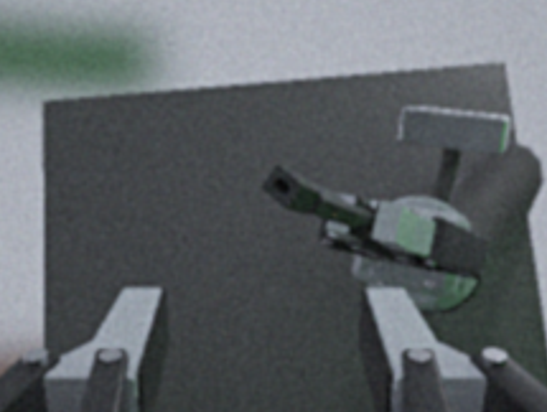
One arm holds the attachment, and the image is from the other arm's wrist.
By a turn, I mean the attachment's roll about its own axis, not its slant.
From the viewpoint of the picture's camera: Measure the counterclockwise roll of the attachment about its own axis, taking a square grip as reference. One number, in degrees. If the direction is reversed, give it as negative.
-28
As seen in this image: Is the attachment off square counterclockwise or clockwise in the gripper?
clockwise
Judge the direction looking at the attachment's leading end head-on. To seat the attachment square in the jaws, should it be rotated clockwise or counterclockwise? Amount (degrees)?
counterclockwise, 28°
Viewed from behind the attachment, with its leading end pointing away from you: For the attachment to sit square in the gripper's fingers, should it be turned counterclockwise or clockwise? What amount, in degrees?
clockwise, 28°
